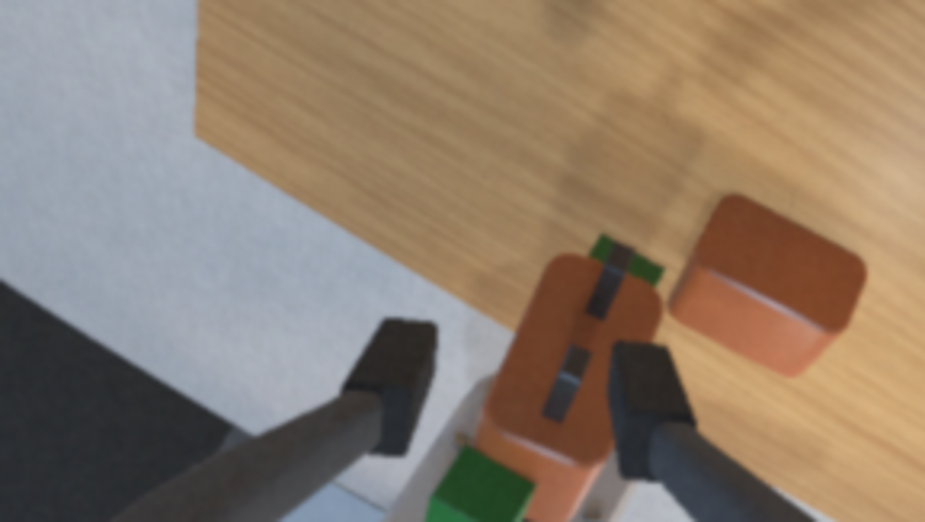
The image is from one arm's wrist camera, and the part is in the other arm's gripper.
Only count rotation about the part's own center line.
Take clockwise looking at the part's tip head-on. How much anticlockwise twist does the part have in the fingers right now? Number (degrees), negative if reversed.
8
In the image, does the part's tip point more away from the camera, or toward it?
toward
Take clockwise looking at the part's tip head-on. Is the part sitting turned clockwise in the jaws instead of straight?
no
